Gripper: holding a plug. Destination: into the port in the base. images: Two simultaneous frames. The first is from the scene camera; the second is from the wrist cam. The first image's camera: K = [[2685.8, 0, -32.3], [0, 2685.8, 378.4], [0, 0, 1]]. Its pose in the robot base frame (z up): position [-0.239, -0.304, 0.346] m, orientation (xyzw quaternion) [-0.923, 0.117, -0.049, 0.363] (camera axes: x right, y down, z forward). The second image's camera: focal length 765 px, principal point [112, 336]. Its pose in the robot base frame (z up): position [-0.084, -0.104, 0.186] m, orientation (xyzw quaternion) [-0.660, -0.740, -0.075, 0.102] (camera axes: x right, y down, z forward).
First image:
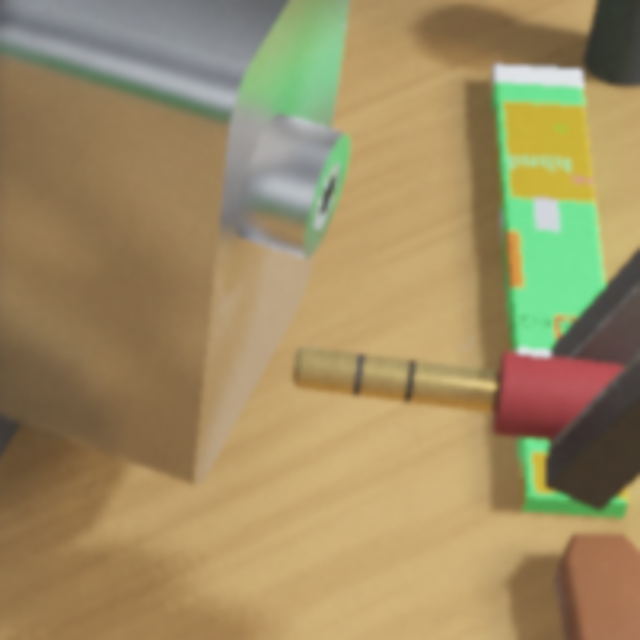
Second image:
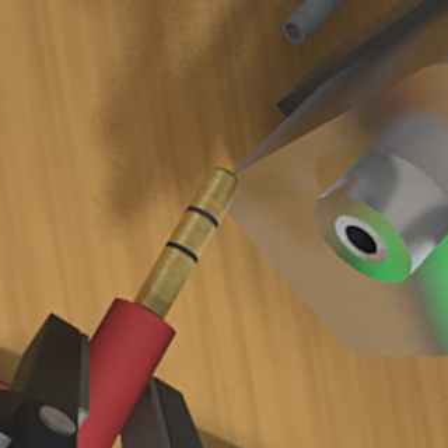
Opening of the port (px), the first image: [327, 196]
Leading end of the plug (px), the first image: [293, 366]
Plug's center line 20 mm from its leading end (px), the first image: [430, 383]
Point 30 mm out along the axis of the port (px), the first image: [520, 257]
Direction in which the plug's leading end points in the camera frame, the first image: [-0.99, -0.13, 0.11]
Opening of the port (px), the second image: [361, 239]
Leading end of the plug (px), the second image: [226, 174]
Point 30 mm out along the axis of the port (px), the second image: [242, 363]
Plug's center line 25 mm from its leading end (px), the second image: [158, 292]
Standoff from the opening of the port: 4.4 mm
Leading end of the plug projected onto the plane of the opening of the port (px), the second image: [242, 159]
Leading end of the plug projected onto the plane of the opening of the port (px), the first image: [265, 357]
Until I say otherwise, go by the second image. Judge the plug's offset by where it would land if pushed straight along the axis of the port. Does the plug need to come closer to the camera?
Yes.
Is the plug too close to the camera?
No.
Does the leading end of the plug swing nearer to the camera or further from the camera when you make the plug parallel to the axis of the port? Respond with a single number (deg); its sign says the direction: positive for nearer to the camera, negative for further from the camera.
-3.2
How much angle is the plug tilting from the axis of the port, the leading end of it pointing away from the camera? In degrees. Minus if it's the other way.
-3.2
